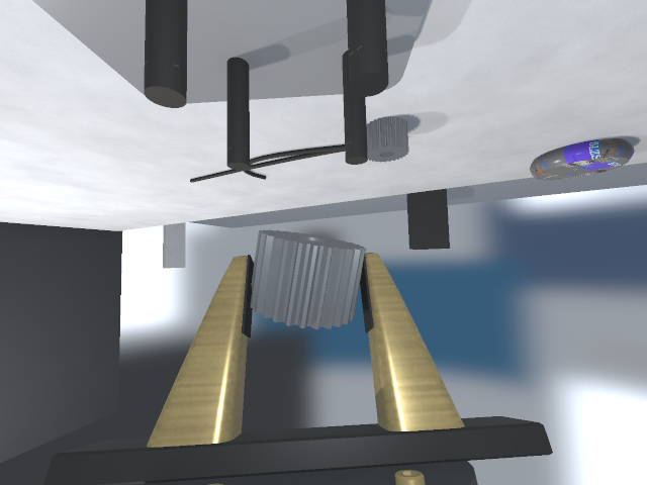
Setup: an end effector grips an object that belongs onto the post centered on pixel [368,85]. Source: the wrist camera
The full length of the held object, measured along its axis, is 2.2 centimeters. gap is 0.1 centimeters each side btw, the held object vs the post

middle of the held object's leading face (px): (312, 239)
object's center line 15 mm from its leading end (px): (305, 285)
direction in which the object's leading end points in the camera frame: [0.16, -0.98, -0.10]
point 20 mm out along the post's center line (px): (372, 169)
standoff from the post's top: 34 mm
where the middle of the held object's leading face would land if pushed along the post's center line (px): (310, 134)

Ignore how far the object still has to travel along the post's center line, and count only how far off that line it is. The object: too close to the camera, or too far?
Too far

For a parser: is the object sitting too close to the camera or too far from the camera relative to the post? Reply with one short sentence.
It is too far from the camera.

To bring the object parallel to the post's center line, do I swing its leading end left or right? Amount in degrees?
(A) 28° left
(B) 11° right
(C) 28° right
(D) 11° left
D

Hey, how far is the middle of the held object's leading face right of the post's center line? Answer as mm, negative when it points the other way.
-16

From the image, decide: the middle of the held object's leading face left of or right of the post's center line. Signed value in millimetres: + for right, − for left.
-16

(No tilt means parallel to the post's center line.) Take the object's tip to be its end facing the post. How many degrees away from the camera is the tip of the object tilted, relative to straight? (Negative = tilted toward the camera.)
-9°

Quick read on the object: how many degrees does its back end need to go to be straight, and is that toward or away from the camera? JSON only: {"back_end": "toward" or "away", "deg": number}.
{"back_end": "toward", "deg": 9}
